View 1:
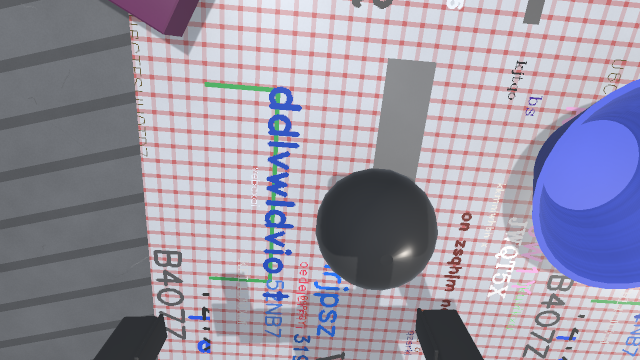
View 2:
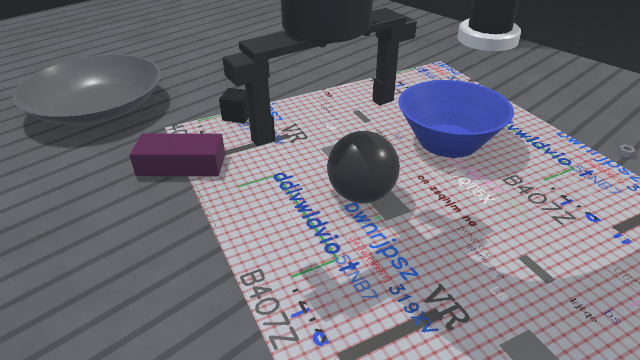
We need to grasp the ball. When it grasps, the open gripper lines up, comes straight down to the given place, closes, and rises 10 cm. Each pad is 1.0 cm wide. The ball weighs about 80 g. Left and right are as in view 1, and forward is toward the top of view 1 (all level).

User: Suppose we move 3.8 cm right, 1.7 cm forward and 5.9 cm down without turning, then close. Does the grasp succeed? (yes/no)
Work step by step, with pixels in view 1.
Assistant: Open fingertips: [280, 214] and [460, 210]
Their height above the table: 3.6 cm
Way in: clear.
The fingers overlap it by 2.7 cm from their tips.
Width at the pads: 6.0 cm
Once gripped, the pads press on it about 15° from head-on.
Weight: about 80 g
Center of mass: [375, 227], 1.1 cm horizontally from the middle of where it's gripped
The pads can hold that.
Answer: yes

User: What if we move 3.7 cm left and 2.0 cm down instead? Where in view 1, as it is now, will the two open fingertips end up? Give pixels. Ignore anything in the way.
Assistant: [94, 291] and [315, 287]
